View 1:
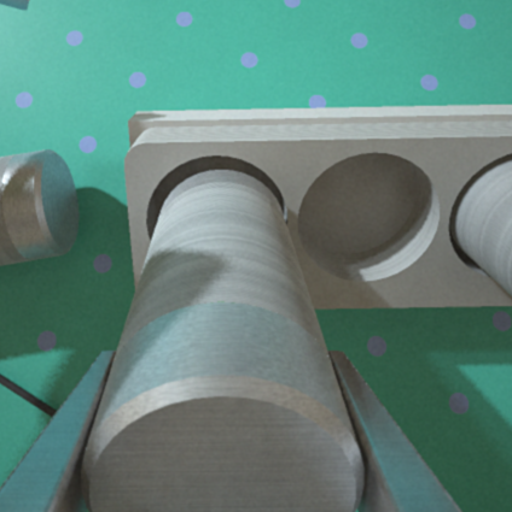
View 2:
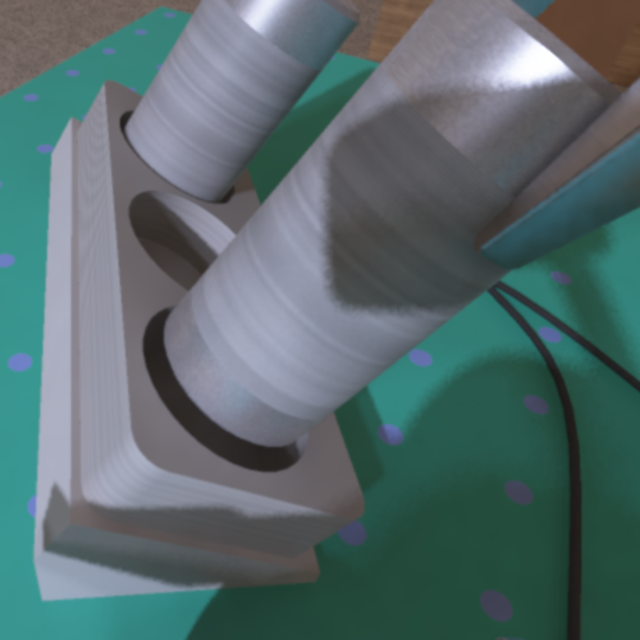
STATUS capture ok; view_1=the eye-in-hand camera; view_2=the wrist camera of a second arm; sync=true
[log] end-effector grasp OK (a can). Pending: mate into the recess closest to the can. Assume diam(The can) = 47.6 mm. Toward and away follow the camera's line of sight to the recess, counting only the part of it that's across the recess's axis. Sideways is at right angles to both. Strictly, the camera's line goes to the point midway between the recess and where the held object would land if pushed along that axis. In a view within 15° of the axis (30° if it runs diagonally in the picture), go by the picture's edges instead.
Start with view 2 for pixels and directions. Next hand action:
It's lined up and straight, so push it straight in.

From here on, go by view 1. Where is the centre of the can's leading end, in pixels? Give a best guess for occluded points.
(221, 226)

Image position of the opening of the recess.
(216, 222)

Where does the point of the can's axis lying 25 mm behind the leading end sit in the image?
(221, 261)

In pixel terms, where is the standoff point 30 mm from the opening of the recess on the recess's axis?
(216, 264)

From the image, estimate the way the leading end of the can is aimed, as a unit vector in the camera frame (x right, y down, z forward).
[0.00, -0.30, 0.96]

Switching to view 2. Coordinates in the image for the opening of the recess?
(229, 382)

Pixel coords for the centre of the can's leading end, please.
(234, 374)

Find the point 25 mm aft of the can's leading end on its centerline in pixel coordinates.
(294, 315)

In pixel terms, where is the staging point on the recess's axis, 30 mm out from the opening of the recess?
(303, 310)

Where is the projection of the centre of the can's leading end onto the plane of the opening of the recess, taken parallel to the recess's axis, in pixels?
(230, 378)

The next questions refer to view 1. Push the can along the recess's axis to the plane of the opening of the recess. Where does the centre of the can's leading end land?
(221, 224)
